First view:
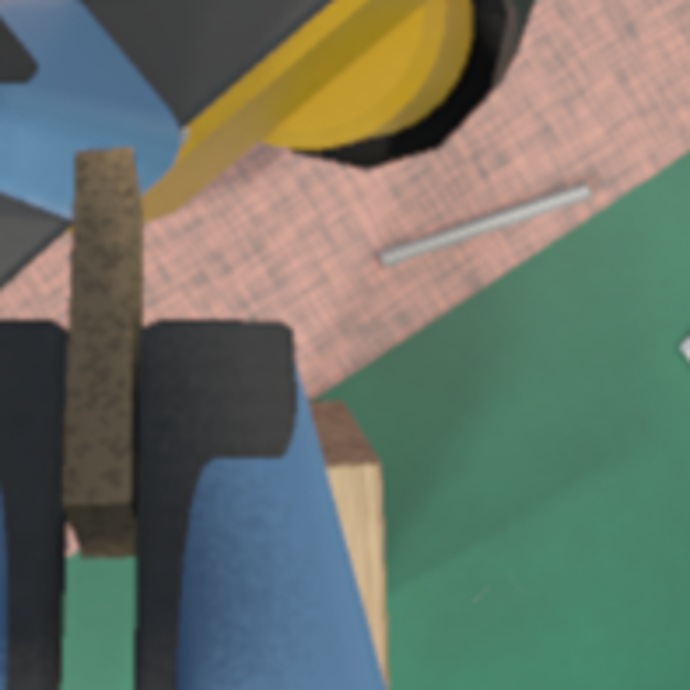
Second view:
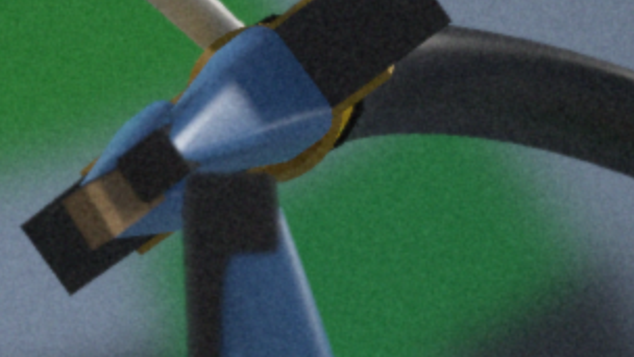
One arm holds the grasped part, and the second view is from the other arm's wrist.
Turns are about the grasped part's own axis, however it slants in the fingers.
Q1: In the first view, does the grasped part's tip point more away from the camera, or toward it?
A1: Away
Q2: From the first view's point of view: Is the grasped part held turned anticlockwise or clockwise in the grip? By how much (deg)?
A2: 4° anticlockwise
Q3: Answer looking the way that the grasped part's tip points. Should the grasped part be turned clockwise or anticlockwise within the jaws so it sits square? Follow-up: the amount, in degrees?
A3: 4° clockwise
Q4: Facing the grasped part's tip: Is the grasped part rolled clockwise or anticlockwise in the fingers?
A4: Clockwise
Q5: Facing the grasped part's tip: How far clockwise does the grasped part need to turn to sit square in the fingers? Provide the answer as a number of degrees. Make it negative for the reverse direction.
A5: -4
